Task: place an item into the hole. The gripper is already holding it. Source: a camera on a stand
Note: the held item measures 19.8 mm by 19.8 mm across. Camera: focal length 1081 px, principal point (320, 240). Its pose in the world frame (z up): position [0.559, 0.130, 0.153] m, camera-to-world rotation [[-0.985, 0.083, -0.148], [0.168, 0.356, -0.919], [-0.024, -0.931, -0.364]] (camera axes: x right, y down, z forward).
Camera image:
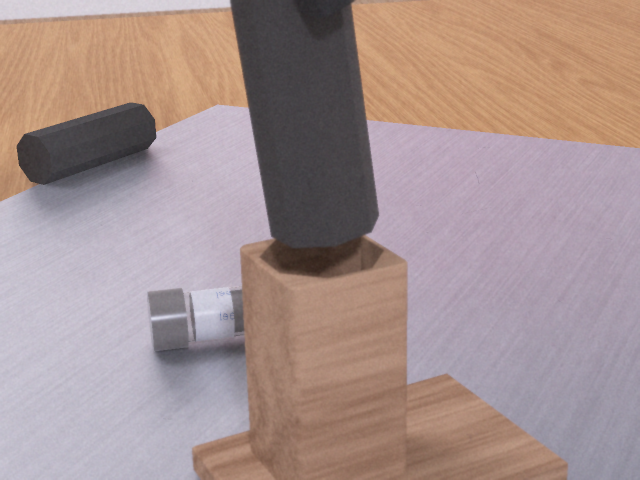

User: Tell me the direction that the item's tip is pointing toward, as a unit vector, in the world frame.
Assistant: [-0.12, -0.01, -0.99]
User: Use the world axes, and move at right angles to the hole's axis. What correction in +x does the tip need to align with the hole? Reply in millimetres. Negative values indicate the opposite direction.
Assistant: 0.7
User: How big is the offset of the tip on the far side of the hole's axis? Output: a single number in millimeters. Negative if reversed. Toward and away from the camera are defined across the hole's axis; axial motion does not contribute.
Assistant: -0.4
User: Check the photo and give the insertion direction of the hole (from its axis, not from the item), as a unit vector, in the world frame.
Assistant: [0.00, 0.00, -1.00]
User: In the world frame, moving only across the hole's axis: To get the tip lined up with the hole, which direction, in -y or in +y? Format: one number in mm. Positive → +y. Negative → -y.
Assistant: -0.5
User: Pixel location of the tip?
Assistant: (325, 225)
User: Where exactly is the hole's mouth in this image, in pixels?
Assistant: (321, 253)
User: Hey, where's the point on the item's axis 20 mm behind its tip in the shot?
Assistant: (310, 127)
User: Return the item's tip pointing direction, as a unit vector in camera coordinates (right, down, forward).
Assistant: [0.14, 0.91, 0.38]
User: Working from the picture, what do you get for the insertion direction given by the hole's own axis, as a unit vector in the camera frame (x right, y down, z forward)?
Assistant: [0.02, 0.93, 0.36]
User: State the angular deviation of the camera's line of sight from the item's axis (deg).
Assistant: 68
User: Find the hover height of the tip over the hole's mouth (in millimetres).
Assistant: 5.9
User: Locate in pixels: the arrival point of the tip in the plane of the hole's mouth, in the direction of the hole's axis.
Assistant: (326, 254)
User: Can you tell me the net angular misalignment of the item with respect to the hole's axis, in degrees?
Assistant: 7
